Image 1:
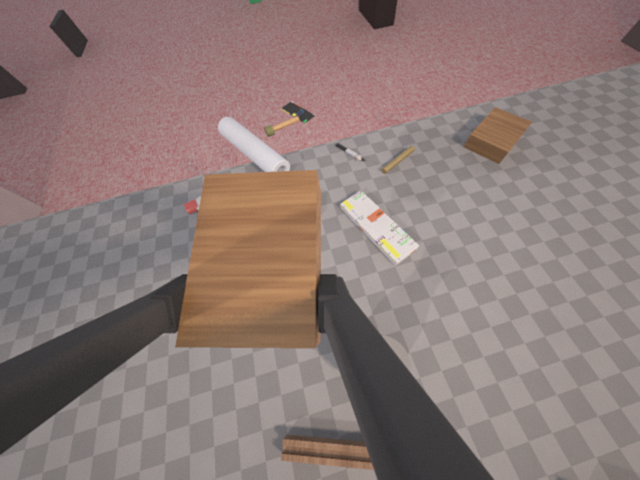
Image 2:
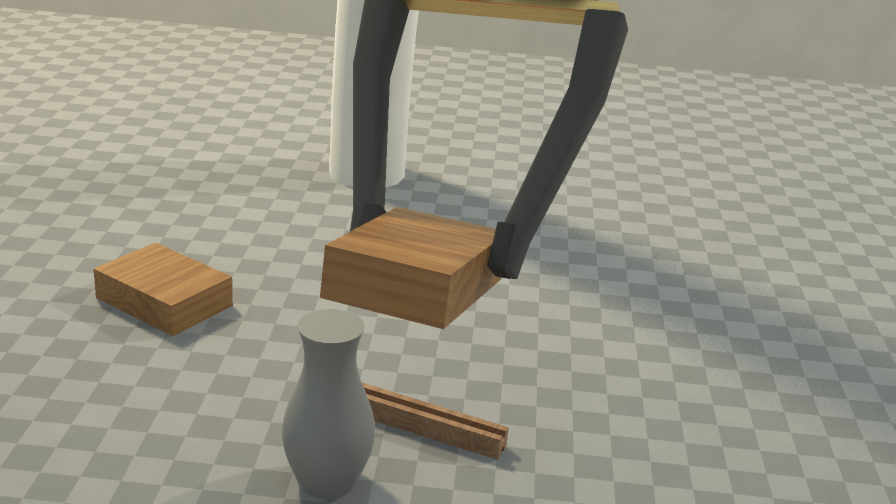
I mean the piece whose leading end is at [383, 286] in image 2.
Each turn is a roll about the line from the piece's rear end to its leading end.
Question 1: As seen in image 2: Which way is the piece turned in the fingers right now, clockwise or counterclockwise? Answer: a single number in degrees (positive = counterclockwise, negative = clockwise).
-4

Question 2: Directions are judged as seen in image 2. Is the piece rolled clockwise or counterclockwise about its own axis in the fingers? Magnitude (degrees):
Clockwise, 4°
